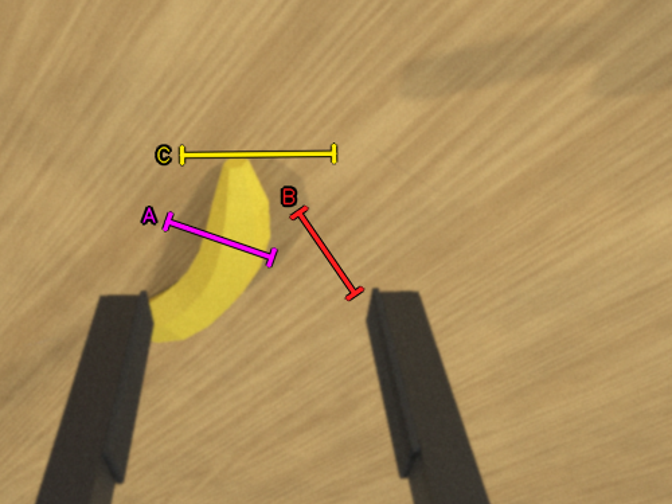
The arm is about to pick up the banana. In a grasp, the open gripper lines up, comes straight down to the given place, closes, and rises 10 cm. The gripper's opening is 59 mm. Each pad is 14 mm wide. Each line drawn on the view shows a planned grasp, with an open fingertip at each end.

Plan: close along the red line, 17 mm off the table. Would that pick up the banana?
No.
